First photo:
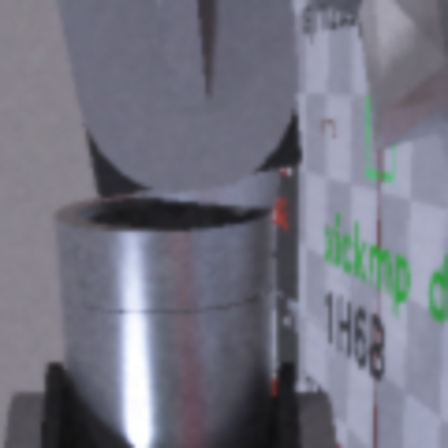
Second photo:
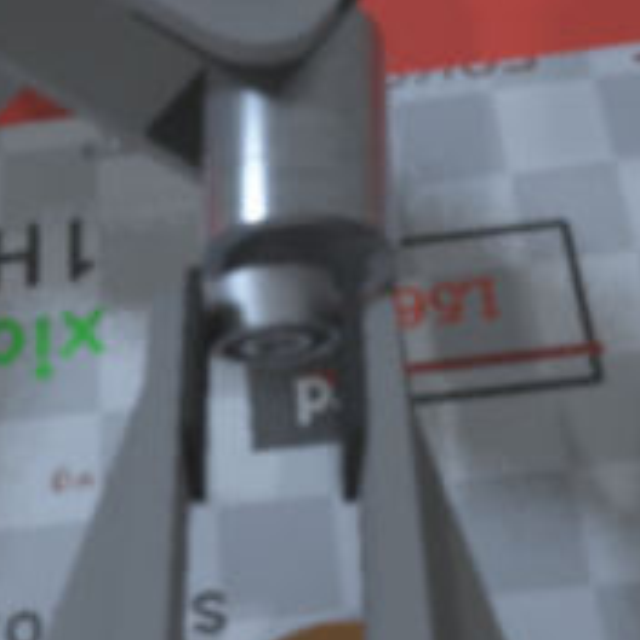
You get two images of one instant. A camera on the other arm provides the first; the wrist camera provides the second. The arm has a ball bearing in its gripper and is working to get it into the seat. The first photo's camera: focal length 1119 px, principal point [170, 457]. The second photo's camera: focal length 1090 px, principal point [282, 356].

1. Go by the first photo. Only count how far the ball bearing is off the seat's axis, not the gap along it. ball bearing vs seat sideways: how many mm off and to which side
4 mm, right
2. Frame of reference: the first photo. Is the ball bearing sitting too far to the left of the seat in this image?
No
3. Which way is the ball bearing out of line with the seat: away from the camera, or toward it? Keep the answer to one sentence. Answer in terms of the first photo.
It is out of line toward the camera.
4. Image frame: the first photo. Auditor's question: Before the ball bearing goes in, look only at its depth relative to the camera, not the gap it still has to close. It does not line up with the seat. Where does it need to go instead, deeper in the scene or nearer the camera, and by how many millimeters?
Deeper in the scene, 4 mm
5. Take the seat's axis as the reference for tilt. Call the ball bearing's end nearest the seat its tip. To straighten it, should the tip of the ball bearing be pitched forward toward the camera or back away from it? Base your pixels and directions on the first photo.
The tip should be pitched back away from the camera.
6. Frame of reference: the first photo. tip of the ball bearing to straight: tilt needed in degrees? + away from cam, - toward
+8°
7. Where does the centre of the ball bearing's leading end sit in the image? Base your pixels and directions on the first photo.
[199, 199]
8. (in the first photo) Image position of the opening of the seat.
[163, 210]
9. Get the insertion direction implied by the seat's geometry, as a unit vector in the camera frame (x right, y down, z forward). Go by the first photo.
[0.03, 0.92, 0.39]
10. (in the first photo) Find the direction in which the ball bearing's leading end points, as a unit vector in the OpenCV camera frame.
[-0.09, 0.96, 0.26]
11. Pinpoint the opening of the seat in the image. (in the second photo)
[300, 264]
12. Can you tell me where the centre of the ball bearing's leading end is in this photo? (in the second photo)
[268, 291]
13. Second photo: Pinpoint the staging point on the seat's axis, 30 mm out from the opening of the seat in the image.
[303, 489]
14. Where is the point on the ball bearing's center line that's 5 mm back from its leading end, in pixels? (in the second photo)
[273, 327]
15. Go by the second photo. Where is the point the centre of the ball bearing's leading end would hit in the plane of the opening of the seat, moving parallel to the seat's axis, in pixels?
[268, 279]
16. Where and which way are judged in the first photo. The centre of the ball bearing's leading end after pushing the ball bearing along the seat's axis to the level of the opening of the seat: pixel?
[199, 215]
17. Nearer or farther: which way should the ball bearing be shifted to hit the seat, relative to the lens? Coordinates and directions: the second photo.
Nearer
